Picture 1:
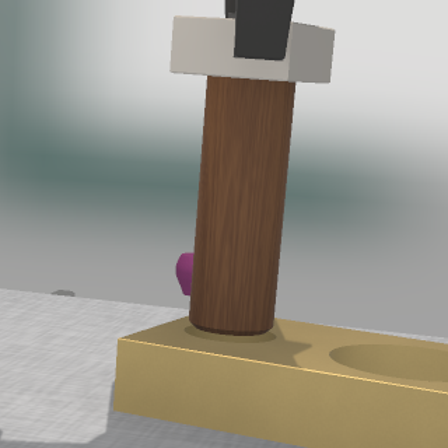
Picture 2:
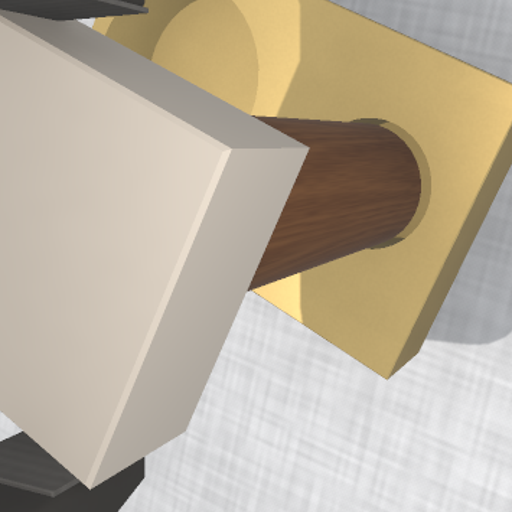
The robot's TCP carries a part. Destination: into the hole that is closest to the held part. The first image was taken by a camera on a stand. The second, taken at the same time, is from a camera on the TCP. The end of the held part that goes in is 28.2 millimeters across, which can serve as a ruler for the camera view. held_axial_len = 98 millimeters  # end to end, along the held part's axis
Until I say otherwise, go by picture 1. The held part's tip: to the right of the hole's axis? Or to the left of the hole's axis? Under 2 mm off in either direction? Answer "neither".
neither
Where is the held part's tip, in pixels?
(230, 328)
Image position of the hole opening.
(230, 333)
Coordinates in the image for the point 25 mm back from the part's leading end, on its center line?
(236, 253)
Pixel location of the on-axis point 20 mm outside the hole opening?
(235, 273)
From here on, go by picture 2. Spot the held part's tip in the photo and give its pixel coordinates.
(365, 183)
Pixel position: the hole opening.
(368, 183)
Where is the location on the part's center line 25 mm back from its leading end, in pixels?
(319, 190)
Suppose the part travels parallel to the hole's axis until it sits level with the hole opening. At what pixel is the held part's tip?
(368, 183)
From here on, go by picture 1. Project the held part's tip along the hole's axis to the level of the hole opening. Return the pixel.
(230, 333)
